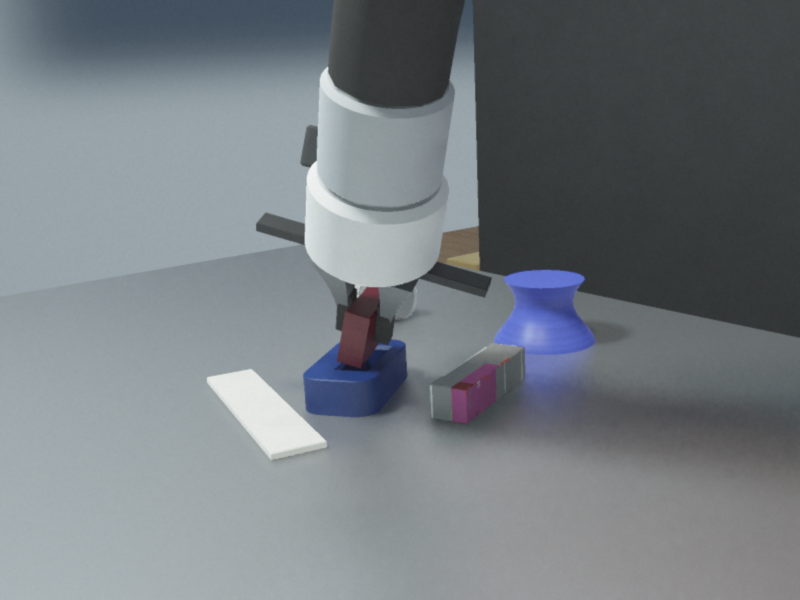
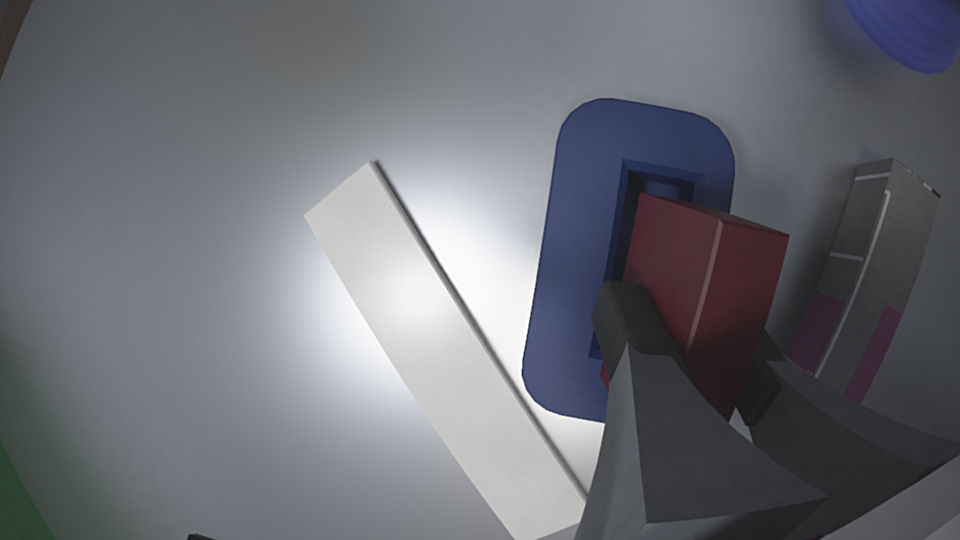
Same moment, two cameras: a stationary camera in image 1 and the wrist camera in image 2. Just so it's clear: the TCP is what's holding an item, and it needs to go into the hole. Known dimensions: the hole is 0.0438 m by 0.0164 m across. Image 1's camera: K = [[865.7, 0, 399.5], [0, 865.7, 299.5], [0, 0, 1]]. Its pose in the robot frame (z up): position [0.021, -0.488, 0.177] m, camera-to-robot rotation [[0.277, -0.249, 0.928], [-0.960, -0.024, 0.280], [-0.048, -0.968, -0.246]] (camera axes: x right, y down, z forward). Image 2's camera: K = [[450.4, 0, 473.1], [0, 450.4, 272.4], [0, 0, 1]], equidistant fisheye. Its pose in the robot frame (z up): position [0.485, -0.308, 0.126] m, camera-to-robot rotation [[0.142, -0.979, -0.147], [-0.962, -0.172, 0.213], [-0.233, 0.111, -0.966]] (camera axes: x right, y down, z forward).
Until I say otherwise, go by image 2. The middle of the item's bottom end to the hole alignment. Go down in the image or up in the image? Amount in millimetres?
Up, 4.7 mm

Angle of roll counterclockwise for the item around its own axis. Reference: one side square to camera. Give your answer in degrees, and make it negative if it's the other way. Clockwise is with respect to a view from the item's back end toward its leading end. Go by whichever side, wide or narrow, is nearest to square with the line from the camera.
30

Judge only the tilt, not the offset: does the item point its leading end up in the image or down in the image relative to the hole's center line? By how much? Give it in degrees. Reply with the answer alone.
Up, 10°

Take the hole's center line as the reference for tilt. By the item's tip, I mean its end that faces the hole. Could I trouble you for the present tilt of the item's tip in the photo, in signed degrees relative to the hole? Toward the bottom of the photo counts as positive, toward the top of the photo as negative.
-10°

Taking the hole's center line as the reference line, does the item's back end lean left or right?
Right

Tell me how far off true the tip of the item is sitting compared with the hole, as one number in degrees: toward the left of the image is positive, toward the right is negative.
14°

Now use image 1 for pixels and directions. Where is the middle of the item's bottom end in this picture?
(360, 349)

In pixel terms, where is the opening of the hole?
(364, 357)

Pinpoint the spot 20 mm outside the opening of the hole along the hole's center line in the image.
(362, 324)

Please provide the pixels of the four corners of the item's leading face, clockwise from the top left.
(361, 331), (382, 338), (360, 368), (337, 361)

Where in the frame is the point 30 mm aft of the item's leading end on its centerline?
(369, 303)

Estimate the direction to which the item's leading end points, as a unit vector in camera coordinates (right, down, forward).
[-0.18, 0.88, 0.43]

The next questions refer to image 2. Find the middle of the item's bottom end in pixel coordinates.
(649, 291)

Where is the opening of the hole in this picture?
(649, 267)

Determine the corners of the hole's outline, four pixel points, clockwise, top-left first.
(629, 168), (697, 180), (662, 362), (597, 351)

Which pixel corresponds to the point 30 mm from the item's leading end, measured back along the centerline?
(715, 350)

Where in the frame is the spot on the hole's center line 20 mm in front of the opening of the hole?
(664, 278)

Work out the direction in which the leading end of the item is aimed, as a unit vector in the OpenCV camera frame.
[-0.02, -0.28, 0.96]

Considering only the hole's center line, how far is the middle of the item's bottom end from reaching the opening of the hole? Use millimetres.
6.3 mm

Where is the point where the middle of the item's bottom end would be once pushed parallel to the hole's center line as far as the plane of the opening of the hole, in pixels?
(645, 287)

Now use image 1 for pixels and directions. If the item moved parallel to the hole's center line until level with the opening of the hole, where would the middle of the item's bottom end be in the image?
(361, 360)
